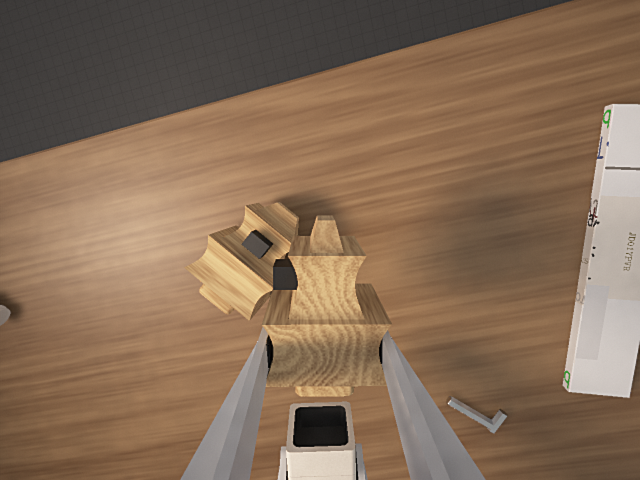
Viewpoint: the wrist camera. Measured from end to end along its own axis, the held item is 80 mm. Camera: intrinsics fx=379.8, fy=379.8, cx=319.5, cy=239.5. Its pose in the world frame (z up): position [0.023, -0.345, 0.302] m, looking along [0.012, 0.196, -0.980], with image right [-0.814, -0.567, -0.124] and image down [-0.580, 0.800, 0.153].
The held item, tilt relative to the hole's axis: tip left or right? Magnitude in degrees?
3° left
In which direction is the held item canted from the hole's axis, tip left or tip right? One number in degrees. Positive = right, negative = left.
-3
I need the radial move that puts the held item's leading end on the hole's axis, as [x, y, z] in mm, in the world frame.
[2.6, 1.6, -1.8]
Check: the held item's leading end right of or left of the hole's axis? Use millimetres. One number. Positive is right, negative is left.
3
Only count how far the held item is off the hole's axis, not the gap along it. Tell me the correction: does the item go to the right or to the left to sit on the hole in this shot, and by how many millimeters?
To the left, 3 millimeters
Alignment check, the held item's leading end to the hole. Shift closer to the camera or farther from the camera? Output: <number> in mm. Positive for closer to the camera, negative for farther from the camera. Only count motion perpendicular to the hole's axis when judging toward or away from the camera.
-2
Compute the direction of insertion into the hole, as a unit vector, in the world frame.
[-0.58, 0.80, -0.14]
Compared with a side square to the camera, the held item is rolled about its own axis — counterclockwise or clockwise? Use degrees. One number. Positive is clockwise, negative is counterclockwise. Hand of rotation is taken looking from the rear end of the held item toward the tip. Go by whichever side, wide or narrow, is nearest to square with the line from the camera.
-2
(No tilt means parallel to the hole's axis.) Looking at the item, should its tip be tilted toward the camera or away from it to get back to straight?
away
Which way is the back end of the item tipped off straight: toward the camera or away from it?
The back end is tipped away from the camera.
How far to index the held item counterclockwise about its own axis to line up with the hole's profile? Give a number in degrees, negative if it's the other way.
-1
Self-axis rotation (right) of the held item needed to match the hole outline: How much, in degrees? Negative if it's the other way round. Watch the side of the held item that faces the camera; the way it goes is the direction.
-1
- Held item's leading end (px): (323, 380)
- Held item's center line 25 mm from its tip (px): (324, 332)
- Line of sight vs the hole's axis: 47°
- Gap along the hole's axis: 29 mm
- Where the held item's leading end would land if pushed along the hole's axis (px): (325, 428)
